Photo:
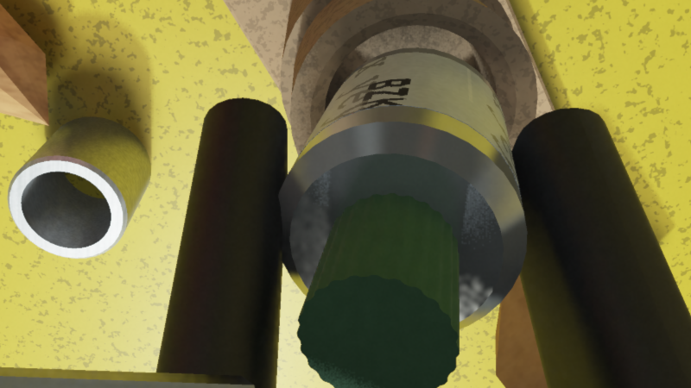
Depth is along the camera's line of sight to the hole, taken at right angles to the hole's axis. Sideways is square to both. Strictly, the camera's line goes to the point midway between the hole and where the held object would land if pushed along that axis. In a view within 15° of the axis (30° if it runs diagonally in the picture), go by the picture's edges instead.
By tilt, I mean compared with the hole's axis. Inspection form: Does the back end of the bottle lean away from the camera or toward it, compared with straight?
The back end leans 7° toward the camera.
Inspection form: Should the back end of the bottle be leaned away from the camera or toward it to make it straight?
The back end should be leaned 7° away from the camera.
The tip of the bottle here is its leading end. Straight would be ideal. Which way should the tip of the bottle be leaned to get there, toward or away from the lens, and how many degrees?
Toward the lens, 7°
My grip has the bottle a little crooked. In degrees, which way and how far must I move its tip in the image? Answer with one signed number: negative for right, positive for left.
10°
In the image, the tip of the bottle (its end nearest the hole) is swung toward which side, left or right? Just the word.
right
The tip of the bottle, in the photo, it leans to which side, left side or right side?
right
